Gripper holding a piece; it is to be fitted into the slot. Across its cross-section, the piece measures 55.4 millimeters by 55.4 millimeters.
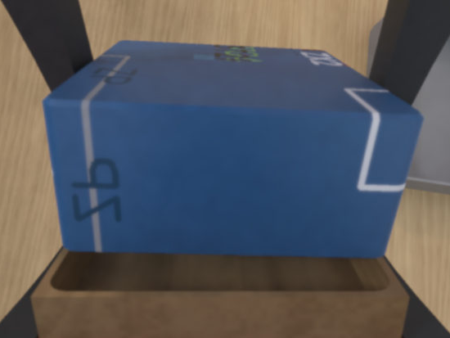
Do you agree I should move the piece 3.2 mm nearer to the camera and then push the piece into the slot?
Not yet. Tilt the piece's rear end 3.1 degrees to the left and 4.5 degrees further from the camera, pivoting on its leading end. Then make that move, and guide it straight in.

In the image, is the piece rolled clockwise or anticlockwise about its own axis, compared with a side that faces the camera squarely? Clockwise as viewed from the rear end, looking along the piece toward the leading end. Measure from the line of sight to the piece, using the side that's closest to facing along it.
Anticlockwise

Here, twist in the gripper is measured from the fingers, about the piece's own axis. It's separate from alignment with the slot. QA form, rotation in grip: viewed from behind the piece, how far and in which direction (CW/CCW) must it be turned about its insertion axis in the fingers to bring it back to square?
7.4° CW

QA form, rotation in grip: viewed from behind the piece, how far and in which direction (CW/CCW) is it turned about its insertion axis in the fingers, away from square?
7.4° CCW
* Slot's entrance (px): (220,207)
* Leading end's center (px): (221,179)
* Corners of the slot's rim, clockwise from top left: (124,162), (315,162), (397,291), (42,291)
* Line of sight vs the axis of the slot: 62.2 degrees
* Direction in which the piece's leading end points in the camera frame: [-0.05, 0.91, 0.42]
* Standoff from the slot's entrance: 5.7 mm
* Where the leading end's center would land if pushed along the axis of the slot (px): (221,201)
